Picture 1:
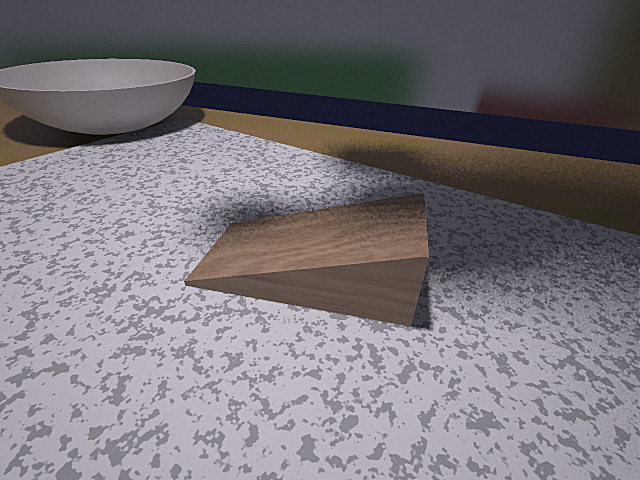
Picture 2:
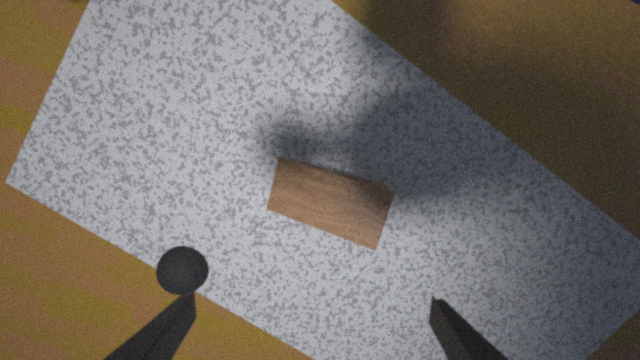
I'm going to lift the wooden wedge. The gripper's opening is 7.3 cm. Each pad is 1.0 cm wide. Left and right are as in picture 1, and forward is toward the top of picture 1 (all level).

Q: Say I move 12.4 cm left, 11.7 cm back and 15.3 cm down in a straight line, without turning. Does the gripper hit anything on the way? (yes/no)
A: no
